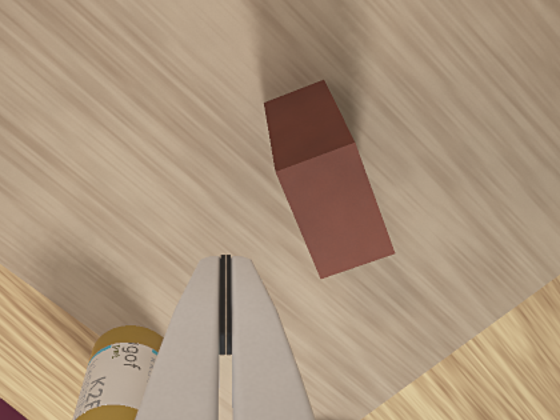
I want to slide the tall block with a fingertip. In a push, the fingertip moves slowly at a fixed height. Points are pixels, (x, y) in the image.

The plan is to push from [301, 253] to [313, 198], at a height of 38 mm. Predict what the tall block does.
It slides along with almost no turn.
